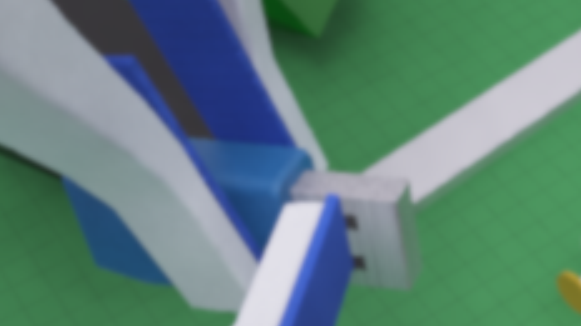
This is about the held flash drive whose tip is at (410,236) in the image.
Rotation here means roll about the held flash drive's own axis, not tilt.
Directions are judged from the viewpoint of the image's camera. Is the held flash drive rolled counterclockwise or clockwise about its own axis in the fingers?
Clockwise
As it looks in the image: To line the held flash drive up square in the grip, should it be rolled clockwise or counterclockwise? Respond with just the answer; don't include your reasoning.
Counterclockwise
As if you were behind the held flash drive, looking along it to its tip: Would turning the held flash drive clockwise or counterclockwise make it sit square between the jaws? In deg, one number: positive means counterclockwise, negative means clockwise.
-17
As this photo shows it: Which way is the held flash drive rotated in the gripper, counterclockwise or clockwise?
Clockwise
